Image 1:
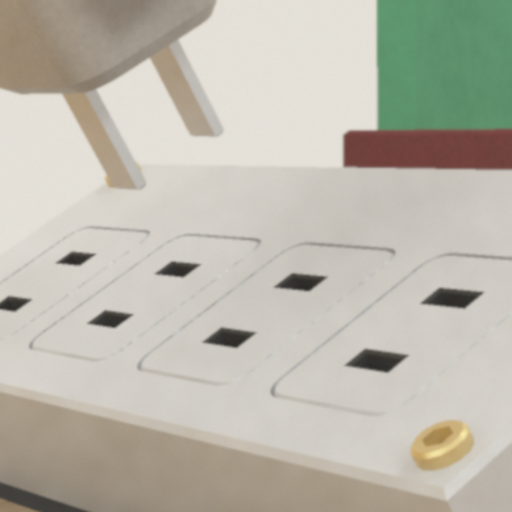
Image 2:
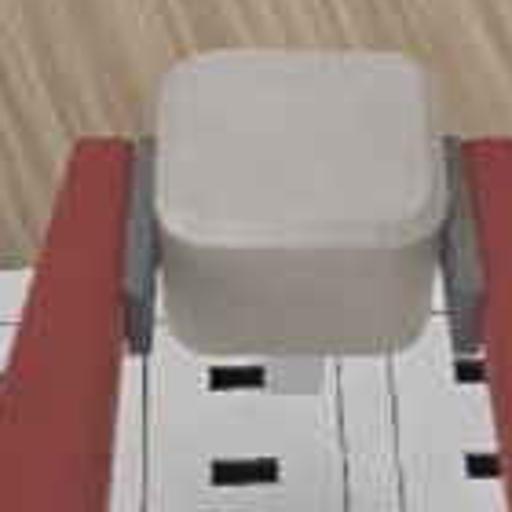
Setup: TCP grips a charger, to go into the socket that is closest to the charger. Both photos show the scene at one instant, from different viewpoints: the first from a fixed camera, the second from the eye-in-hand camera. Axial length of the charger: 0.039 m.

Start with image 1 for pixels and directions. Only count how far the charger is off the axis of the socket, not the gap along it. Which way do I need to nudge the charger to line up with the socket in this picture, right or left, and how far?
Right, 1.8 mm

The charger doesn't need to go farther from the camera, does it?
No, it doesn't.

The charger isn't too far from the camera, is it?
Yes, it is.
